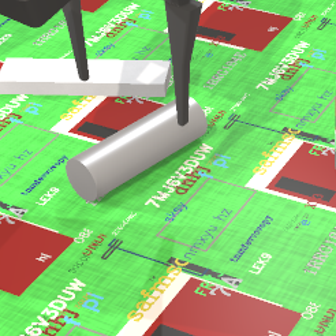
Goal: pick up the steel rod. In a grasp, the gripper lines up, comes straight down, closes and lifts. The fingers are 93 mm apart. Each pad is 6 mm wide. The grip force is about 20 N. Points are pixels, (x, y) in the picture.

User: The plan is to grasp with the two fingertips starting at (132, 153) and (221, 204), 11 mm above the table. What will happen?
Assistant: A finger hits the steel rod on the way in.
